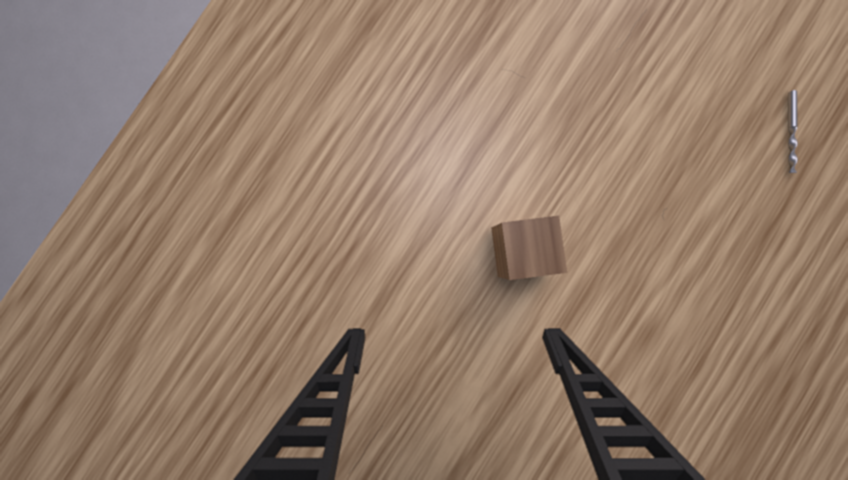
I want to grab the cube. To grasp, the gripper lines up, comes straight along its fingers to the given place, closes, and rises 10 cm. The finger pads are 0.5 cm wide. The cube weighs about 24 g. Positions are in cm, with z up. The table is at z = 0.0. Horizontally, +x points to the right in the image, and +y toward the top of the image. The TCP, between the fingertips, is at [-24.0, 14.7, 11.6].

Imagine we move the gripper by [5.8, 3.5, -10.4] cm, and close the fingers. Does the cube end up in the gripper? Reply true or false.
true
